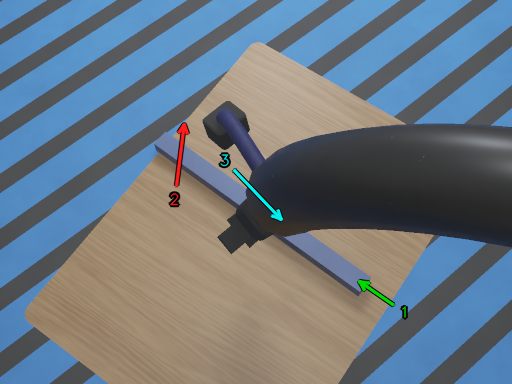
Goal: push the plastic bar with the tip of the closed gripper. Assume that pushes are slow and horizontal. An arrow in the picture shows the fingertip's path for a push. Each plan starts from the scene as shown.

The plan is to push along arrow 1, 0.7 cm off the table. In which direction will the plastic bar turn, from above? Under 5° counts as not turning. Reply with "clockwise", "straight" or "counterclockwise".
straight

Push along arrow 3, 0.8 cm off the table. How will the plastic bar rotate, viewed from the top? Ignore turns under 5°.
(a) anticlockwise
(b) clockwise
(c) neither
c
